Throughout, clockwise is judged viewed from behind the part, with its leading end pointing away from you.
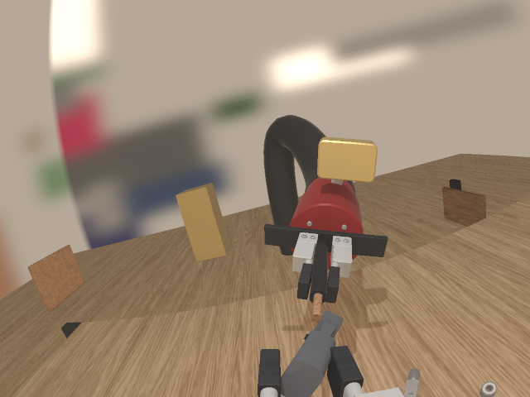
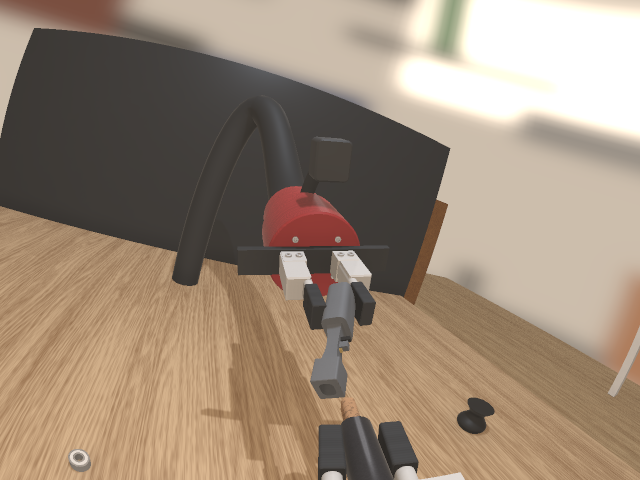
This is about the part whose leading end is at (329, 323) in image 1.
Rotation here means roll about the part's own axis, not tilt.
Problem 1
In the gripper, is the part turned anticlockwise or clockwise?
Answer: Clockwise
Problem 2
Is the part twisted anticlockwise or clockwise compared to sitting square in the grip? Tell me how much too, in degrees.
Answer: Clockwise, 26 degrees
